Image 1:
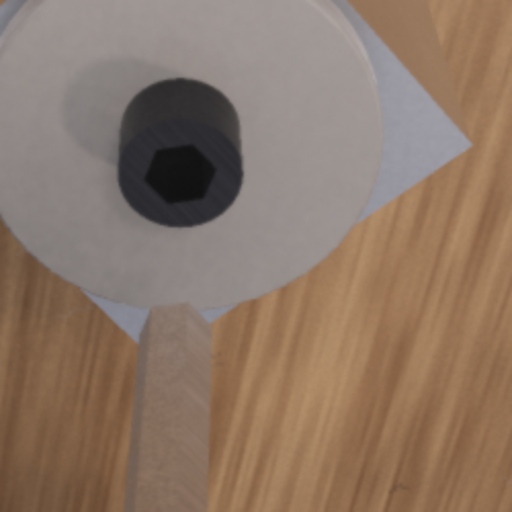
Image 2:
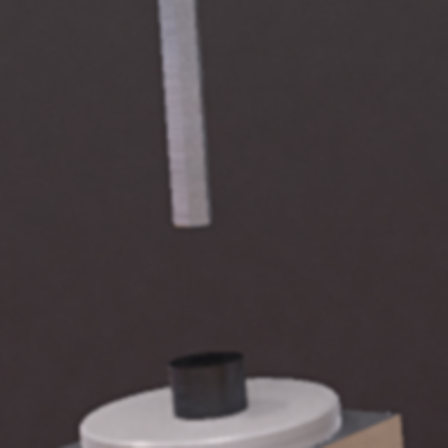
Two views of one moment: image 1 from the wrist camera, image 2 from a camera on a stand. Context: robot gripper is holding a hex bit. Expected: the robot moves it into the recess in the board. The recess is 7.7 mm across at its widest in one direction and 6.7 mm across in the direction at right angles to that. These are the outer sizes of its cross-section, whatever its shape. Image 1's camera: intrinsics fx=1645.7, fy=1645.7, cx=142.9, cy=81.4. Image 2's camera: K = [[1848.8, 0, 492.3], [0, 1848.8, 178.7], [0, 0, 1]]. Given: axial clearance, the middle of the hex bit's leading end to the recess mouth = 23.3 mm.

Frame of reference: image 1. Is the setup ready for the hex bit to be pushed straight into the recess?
Not yet. Move the hex bit 2.5 mm toward the viewer. Then push it straight in.
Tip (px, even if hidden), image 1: [175, 327]
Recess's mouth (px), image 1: [180, 174]
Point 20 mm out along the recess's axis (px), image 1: [180, 284]
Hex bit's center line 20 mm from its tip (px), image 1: [167, 476]
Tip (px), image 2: [193, 224]
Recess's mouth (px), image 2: [206, 359]
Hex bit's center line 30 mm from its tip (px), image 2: [181, 50]
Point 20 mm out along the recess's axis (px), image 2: [194, 245]
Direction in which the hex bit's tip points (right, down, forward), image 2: [0.05, 0.99, 0.10]
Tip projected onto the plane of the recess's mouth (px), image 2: [206, 356]
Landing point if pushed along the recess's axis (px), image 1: [176, 195]

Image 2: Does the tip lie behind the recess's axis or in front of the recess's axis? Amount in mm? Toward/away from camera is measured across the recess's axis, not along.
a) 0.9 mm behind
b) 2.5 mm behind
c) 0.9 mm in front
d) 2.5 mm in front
b
